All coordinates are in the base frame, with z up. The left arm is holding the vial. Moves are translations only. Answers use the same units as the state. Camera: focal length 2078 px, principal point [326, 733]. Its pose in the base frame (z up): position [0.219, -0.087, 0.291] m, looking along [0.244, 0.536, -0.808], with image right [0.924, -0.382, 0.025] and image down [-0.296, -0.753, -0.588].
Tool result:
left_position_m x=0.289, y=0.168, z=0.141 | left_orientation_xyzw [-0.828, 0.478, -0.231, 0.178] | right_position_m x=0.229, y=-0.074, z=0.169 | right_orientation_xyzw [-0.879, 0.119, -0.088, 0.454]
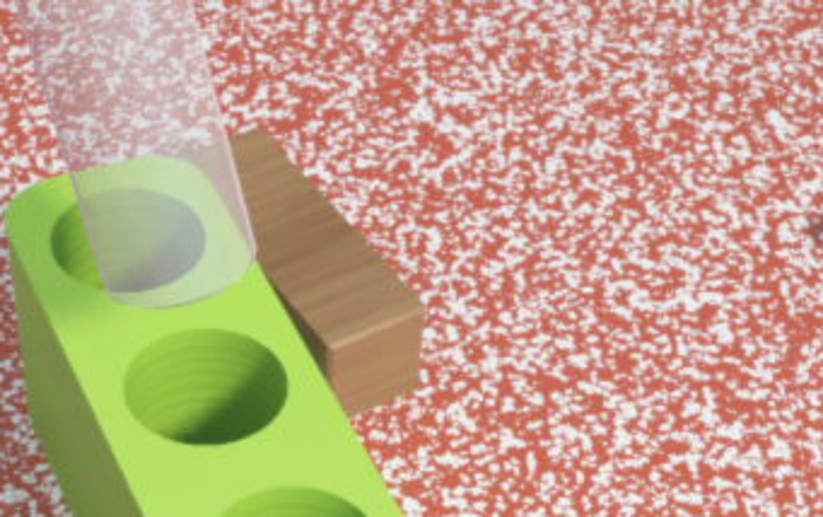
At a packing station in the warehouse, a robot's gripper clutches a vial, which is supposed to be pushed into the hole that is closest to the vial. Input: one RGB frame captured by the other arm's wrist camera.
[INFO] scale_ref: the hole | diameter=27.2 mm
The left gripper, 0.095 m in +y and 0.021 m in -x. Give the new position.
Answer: x=0.268, y=0.263, z=0.141
